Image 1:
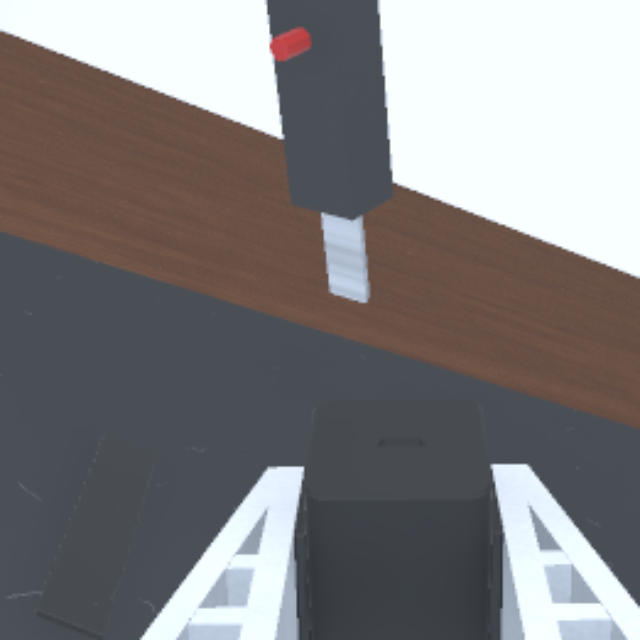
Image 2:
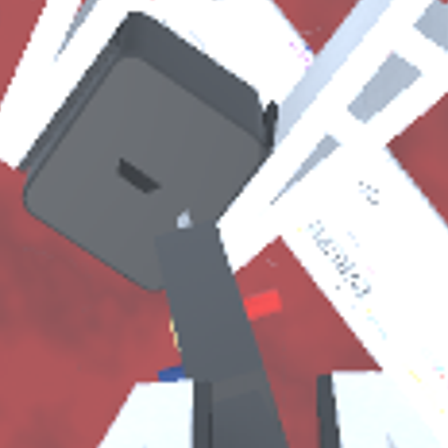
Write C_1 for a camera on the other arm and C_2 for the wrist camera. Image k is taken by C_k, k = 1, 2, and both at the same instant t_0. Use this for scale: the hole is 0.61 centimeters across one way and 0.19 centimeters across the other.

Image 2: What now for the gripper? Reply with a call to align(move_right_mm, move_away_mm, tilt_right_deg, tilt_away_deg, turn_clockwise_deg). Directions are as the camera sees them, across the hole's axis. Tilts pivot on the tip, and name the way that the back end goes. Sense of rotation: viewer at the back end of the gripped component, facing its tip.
align(-6.3, 0.3, -5, 2, -38)
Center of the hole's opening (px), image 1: (401, 441)
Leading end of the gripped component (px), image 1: (352, 295)
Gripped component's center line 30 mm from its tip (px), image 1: (324, 25)
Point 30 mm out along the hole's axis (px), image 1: (398, 202)
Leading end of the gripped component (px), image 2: (187, 233)
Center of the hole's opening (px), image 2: (136, 178)
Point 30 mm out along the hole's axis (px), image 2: (127, 259)
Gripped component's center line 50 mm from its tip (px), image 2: (231, 393)
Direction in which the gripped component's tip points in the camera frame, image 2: [-0.12, -0.36, 0.93]
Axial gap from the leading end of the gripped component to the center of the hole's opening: 20 mm
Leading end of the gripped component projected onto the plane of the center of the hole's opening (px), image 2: (189, 180)
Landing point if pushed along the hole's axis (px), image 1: (356, 456)
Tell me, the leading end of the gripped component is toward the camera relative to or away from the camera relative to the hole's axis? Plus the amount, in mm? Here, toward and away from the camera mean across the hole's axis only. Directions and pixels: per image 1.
Toward, 3 mm
